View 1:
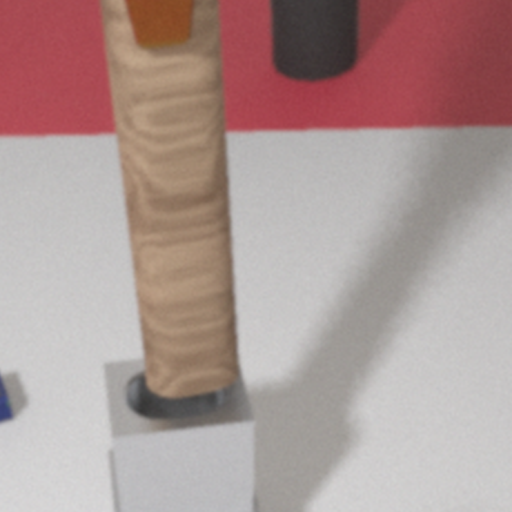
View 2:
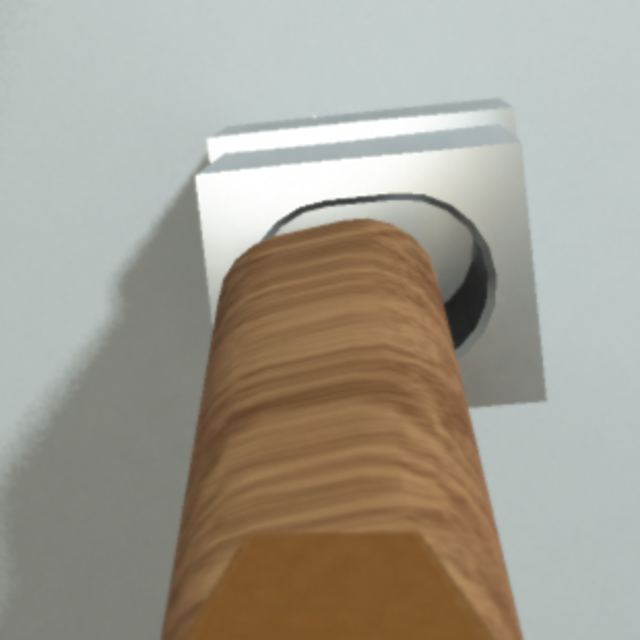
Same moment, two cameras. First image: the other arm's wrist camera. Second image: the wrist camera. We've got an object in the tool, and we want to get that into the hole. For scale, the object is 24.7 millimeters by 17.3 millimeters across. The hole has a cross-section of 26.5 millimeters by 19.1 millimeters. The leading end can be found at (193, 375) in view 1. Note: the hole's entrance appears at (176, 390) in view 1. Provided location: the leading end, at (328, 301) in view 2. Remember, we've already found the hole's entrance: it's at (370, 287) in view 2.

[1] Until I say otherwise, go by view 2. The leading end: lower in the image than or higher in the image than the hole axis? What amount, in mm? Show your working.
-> Leading end at (328, 301), hole at (370, 287)
Gap along the axis ≈ 4.3 mm
Pushed straight in, it lands at (329, 295)
Its miss has a component of 7.9 px down in the image
Scale that way ≈ 8.75 px/mm
Offset = 7.9 / 8.75 = 0.9 mm
=> Lower, 0.9 mm

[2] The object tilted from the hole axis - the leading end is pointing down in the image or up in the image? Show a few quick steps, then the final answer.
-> Leading end at (328, 301)
50 mm back along its center line: (333, 484)
If it were straight, that would be at (309, 395)
The difference has a component of 89.5 px down in the image
At about 11.85 px/mm, that's 89.5 / 11.85 = 7.6 mm
Its rear end leans asin(7.6 / 50) = 9° that way, so its leading end points up in the image
=> Up

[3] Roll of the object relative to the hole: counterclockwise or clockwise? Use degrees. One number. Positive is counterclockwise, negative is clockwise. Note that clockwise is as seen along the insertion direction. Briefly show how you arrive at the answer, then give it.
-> Across its leading end, its midline runs from (221, 325) to (435, 276)
Matched to the hole, that would run from (219, 312) to (437, 290)
So it's rolled about 7° counterclockwise
=> +7

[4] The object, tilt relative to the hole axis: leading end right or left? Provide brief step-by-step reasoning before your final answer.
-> Leading end at (328, 301)
50 mm back along its center line: (333, 484)
If it were straight, that would be at (309, 395)
The difference has a component of 24.1 px right
At about 12.06 px/mm, that's 24.1 / 12.06 = 2.0 mm
Its rear end leans asin(2.0 / 50) = 2° that way, so its leading end points left
=> Left
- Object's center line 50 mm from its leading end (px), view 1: (176, 196)
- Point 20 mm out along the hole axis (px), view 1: (172, 332)
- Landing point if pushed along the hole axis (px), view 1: (193, 387)

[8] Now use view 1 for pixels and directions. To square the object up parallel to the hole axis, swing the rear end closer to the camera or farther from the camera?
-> Closer
